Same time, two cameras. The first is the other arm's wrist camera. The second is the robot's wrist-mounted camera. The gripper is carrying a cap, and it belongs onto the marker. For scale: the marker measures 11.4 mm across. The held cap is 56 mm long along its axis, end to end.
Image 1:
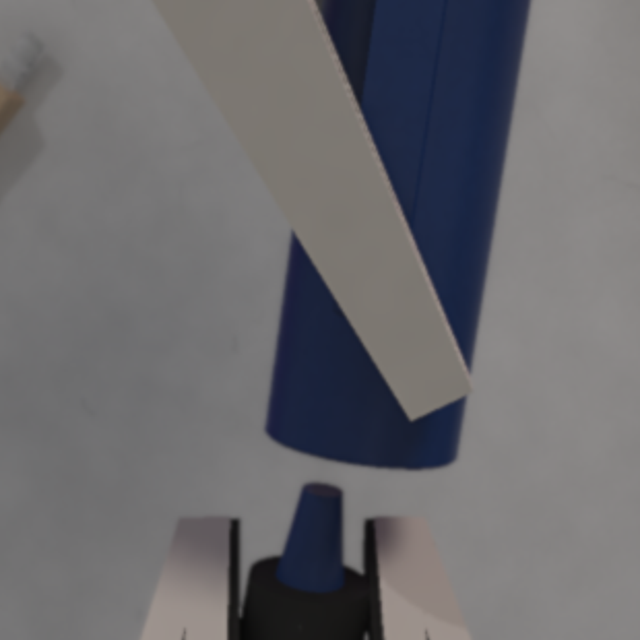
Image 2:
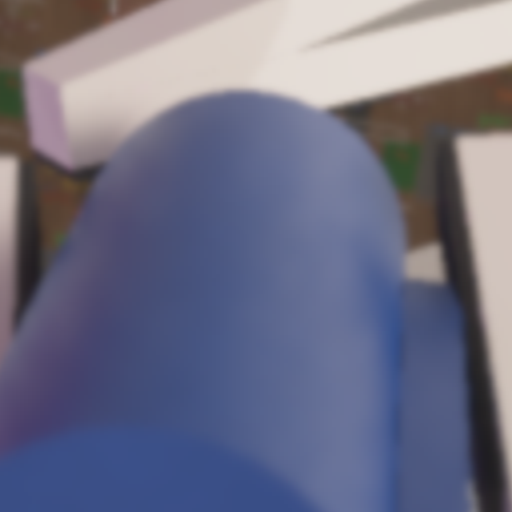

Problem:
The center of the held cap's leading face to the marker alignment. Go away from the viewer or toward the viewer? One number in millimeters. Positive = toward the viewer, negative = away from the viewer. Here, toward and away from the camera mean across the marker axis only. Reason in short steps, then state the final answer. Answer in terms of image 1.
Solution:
Image 1: leading end at (360, 445), marker at (322, 489)
Image 2: leading end at (244, 247), marker at (213, 275)
Let g be the gap along the axis, d the offset away from image 1's camera, and s the offset to the right in image 1
s ≈ 2.5 mm
In image 1 it looks 3.9 mm out along the axis: 0.95 g + 0.32 d = 3.9
In image 2 it looks 1.6 mm across the axis (right is positive): -1.0 d + 0.06 s = 1.6
Solving: g = 4.6 mm, d = -1.5 mm
So: -1.5
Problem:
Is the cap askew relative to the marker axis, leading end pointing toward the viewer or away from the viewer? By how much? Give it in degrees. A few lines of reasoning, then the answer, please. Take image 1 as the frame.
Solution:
If it were straight, the cap would be seen about 73° from end-on
It's seen about 78° from end-on
Its back end leans 78 - 73 = 5° away from the viewer, so its leading end points toward the viewer
So: 5 degrees toward
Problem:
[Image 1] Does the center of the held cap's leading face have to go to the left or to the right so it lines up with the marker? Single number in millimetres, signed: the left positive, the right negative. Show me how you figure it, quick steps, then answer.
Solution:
Leading end at (360, 445), marker at (322, 489)
Gap along the axis ≈ 4.6 mm
Pushed straight on, it lands at (352, 499)
Its miss has a component of 30.5 px to the right
Scale that way ≈ 12.32 px/mm
Offset = 30.5 / 12.32 = 2.5 mm
So: 2.5
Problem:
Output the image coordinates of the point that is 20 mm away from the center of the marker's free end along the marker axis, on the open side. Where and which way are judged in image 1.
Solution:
(357, 248)
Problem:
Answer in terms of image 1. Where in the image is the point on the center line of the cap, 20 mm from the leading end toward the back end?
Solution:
(397, 195)
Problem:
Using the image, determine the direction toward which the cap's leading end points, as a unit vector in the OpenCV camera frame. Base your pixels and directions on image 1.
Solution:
[-0.13, 0.97, 0.19]
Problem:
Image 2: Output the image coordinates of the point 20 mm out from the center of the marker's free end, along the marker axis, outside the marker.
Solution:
(222, 386)
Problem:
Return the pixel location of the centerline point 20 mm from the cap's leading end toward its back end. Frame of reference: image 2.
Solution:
(215, 358)
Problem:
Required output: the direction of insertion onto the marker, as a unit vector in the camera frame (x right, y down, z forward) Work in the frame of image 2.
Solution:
[-0.03, -0.13, 0.99]
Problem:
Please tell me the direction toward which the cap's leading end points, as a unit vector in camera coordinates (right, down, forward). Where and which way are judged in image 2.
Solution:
[0.06, -0.14, 0.99]
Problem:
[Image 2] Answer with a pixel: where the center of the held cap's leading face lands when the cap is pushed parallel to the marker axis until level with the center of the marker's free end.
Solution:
(241, 226)
